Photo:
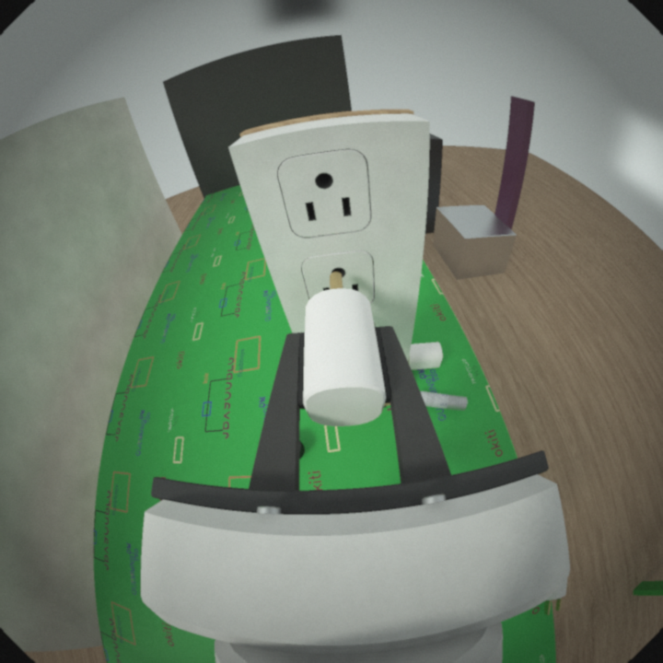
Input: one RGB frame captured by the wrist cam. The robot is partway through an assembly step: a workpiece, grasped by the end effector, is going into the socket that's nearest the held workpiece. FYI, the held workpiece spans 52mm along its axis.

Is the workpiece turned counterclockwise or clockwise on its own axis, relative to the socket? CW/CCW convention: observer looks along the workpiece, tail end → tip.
clockwise
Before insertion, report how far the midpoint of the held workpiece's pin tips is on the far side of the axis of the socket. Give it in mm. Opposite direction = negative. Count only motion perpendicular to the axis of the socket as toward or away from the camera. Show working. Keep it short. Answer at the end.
Tip at (336, 287), socket at (340, 283)
Gap along the axis ≈ 7.1 mm
Pushed straight in, it lands at (335, 275)
Its miss has a component of 8.0 px closer to the camera
Scale that way ≈ 1.78 px/mm
Offset = 8.0 / 1.78 = 4.5 mm
Answer: -4.5
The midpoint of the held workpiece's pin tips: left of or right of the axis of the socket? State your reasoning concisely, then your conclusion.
Tip at (336, 287), socket at (340, 283)
Gap along the axis ≈ 7.1 mm
Pushed straight in, it lands at (335, 275)
Its miss has a component of 3.8 px left
Scale that way ≈ 2.34 px/mm
Offset = 3.8 / 2.34 = 1.6 mm
Answer: left
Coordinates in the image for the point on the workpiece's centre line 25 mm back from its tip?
(340, 335)
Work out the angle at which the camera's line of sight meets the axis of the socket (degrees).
41
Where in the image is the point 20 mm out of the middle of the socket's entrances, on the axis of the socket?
(343, 317)
